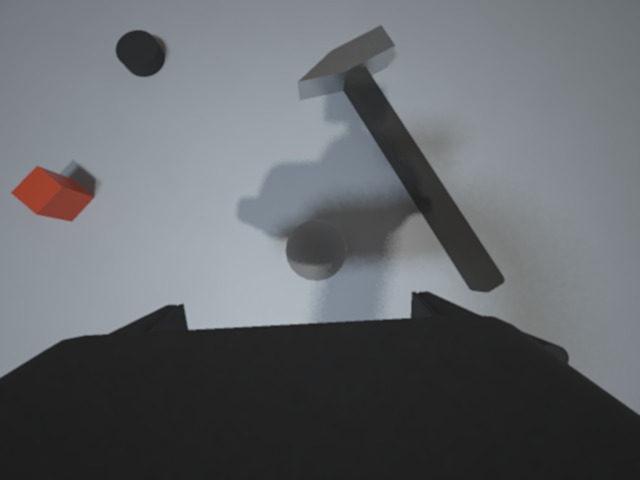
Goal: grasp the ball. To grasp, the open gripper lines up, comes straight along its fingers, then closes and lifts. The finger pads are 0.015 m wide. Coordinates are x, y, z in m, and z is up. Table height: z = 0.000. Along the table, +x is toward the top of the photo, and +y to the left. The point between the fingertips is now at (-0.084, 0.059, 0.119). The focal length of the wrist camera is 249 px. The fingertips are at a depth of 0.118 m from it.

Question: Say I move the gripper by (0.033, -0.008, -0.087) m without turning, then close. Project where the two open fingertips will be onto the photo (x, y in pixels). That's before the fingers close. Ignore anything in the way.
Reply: (254, 257) and (380, 251)

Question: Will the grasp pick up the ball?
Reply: Yes.

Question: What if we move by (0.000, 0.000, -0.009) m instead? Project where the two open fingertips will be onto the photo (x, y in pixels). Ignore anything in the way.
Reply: (196, 314) and (403, 303)

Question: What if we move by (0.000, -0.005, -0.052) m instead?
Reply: (234, 303) and (390, 295)

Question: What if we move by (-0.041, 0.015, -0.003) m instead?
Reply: (151, 408) and (379, 395)

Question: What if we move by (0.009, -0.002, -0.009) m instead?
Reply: (200, 297) and (407, 286)
